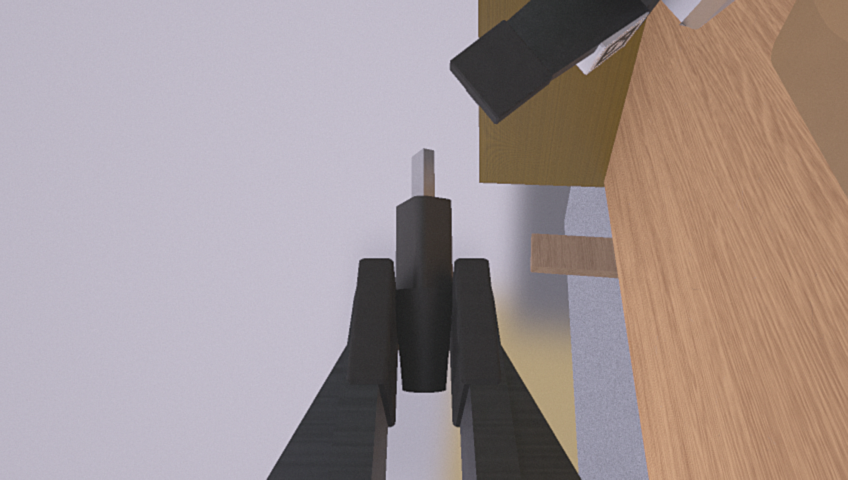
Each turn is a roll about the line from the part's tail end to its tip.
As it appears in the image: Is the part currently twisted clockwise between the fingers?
yes
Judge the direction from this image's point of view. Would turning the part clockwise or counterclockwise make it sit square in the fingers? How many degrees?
counterclockwise, 28 deg
